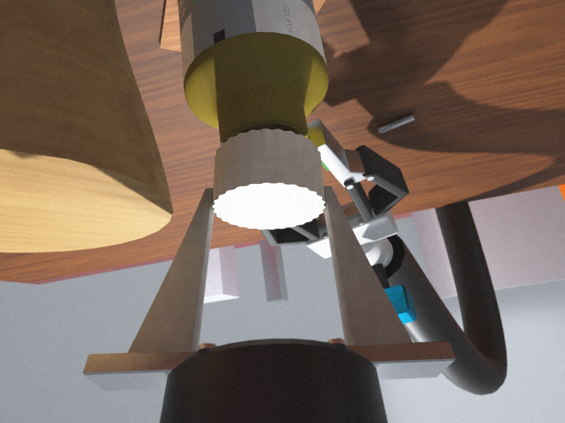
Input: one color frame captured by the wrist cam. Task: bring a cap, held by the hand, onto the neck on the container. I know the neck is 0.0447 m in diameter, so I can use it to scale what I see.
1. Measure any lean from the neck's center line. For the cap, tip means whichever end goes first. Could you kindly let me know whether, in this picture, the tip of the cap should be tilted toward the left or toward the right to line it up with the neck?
The tip should be tilted toward the left.

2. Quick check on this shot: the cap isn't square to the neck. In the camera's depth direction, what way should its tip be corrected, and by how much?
Toward the camera, 6°

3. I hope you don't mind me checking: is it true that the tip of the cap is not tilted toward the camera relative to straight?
Yes

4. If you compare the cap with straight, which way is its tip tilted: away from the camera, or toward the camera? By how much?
Away from the camera, 6 degrees

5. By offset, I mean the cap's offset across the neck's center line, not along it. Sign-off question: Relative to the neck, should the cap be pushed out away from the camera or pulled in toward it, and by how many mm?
Out away from the camera, 5.4 mm
